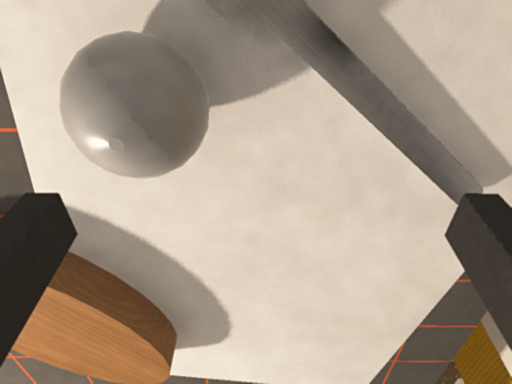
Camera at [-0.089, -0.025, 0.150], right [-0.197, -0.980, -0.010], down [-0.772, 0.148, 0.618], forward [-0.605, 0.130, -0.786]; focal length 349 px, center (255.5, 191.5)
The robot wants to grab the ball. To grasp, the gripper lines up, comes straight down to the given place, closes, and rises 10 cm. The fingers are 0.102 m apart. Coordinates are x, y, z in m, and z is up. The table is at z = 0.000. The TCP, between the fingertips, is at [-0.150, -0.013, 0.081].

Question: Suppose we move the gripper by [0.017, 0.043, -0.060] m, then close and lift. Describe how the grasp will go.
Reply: It's held firmly, and lifts cleanly.

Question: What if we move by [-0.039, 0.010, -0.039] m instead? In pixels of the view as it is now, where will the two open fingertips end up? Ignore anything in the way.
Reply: [135, 223] and [375, 224]

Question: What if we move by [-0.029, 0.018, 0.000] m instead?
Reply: [65, 287] and [381, 288]
